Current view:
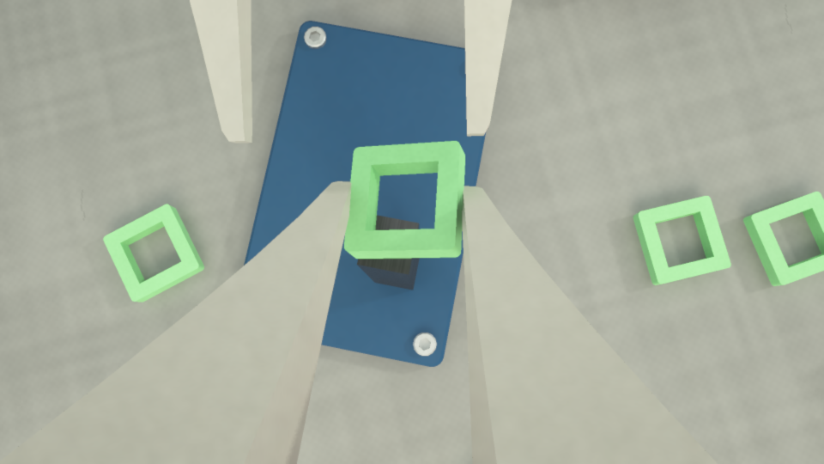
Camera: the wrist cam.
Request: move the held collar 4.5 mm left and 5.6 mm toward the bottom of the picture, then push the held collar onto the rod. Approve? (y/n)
No. Swing the held collar's rear end 15 degrees right and 10 degrees toward the bottom of the picture, pivoting on its lower end. Twist it 9 degrees clockwise, as seen from its rear end. Then make that move, and push it straight on.
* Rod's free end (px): (388, 243)
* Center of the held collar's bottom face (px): (409, 205)
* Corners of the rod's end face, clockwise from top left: (367, 213), (419, 223), (408, 274), (356, 264)
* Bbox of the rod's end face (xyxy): [356, 213, 419, 274]
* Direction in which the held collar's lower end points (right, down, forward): [0.28, 0.32, 0.91]
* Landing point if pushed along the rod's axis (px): (411, 215)
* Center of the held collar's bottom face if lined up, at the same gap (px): (384, 236)
